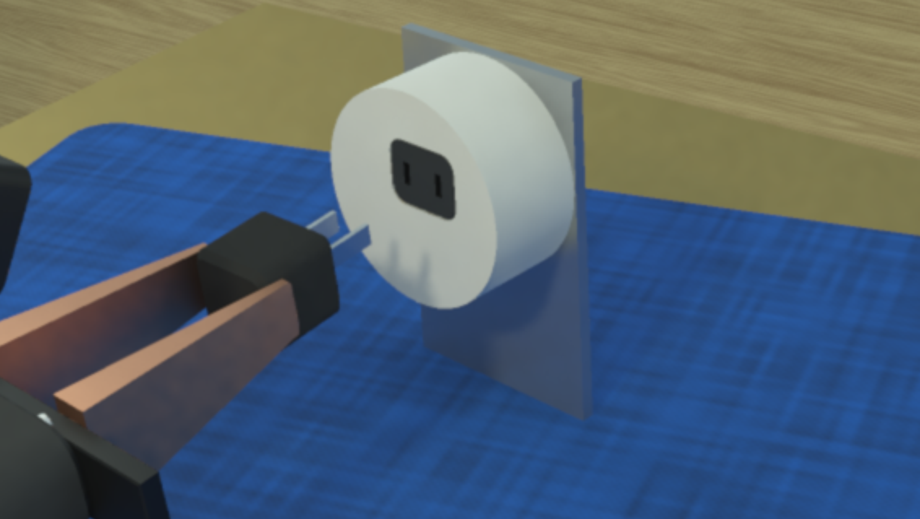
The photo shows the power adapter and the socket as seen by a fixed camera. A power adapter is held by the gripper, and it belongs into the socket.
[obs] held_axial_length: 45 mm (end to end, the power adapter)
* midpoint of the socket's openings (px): (422, 179)
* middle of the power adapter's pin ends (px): (352, 226)
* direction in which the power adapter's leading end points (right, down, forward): [0.66, -0.41, 0.63]
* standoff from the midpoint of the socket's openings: 30 mm
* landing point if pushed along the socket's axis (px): (429, 188)
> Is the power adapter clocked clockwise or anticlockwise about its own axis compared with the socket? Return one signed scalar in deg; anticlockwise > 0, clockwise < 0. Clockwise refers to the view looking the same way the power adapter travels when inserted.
0
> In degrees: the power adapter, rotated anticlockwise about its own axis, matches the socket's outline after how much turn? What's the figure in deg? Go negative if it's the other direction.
0
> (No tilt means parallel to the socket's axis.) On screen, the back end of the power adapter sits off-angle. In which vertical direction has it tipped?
Down
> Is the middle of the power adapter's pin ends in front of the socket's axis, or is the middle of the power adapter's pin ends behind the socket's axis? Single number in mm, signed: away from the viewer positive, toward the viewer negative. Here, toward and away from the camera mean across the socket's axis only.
-1
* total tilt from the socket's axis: 6°
